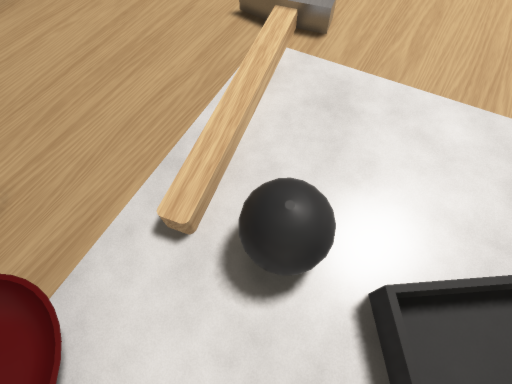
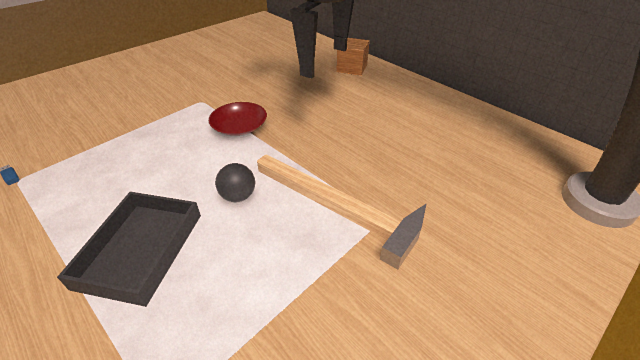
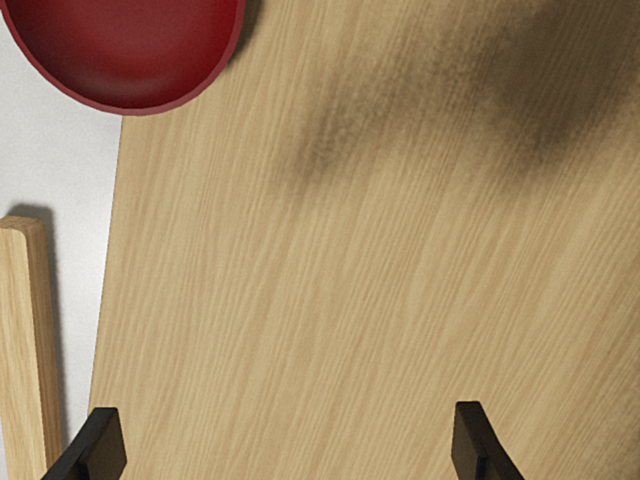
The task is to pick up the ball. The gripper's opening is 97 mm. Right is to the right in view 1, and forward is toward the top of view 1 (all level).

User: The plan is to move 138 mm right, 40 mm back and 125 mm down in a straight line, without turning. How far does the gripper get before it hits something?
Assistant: About 167 mm
